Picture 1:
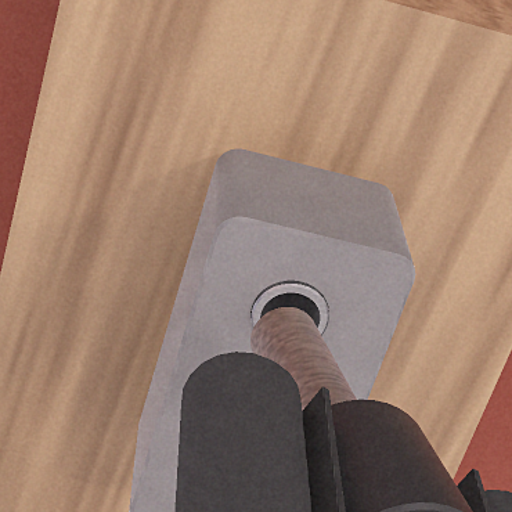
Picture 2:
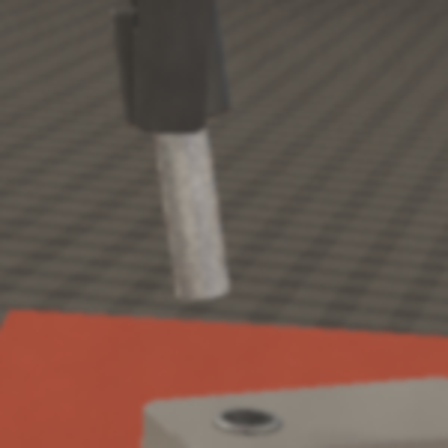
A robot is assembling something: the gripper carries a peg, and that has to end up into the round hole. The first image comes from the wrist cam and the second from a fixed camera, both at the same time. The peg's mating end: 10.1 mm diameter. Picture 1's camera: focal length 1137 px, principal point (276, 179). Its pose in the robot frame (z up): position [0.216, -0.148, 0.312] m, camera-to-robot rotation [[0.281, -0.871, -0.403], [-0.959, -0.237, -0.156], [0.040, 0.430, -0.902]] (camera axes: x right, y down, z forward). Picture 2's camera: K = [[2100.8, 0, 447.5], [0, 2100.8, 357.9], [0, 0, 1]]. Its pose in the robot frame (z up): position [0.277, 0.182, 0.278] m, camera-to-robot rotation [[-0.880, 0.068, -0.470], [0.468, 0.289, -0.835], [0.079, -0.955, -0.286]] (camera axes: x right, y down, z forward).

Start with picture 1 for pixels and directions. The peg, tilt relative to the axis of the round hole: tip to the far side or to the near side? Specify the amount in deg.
4° to the far side
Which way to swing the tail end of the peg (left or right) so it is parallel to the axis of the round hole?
Left
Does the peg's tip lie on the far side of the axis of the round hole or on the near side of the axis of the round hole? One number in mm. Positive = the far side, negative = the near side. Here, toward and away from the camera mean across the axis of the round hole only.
-15.0
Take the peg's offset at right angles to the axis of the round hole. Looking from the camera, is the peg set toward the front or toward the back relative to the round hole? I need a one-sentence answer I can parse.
It is set toward the front.
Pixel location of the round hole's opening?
(290, 318)
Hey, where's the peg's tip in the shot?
(283, 337)
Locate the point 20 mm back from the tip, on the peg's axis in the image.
(318, 408)
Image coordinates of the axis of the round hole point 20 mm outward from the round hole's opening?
(296, 386)
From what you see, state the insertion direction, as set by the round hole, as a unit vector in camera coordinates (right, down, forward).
[-0.04, -0.43, 0.90]
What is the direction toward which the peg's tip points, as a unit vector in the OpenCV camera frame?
[-0.22, -0.34, 0.91]
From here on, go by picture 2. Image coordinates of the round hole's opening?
(247, 417)
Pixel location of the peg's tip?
(203, 293)
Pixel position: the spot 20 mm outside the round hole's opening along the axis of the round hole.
(252, 322)
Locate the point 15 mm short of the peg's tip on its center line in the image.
(192, 217)
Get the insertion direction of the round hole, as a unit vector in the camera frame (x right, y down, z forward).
[-0.08, 0.95, 0.29]
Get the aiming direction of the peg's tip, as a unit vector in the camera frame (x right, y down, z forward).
[0.11, 0.97, 0.22]
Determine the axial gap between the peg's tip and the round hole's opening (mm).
28.5
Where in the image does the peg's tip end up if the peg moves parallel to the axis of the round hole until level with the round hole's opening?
(196, 433)
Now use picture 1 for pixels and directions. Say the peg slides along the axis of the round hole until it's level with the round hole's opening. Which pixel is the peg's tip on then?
(276, 244)
